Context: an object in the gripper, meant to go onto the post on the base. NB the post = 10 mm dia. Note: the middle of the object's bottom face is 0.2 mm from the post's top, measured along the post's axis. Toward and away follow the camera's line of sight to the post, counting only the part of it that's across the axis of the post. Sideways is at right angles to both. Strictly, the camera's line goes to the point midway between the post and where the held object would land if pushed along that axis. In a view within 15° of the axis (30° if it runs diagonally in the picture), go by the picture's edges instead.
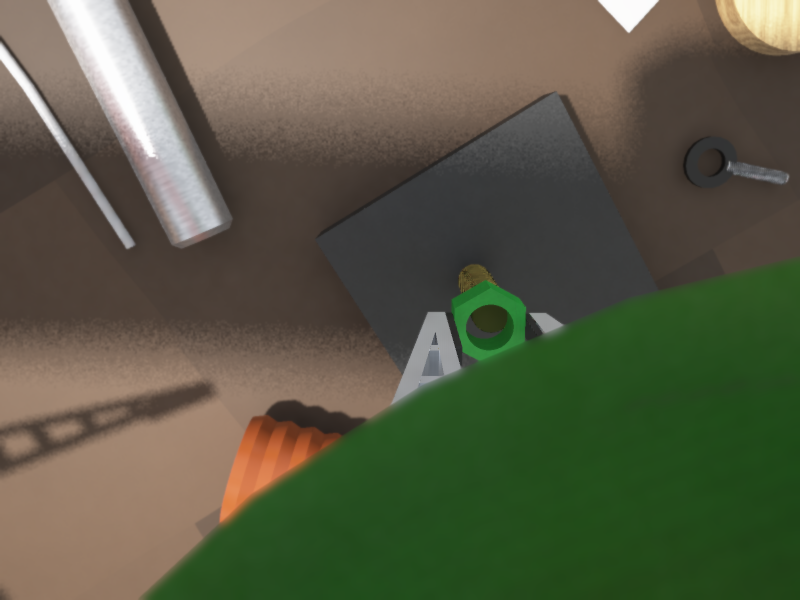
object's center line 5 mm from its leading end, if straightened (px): [487, 323]
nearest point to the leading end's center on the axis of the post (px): [491, 314]

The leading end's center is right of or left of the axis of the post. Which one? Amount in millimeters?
1.8 mm left

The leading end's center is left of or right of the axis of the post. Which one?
left
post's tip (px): [491, 314]
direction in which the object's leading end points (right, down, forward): [0.00, -0.26, 0.97]
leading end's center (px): [484, 317]
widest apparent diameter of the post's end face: 40 px
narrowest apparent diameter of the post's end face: 38 px
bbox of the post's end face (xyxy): [472, 294, 511, 333]
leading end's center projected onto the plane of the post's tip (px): [484, 316]
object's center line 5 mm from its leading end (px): [487, 323]
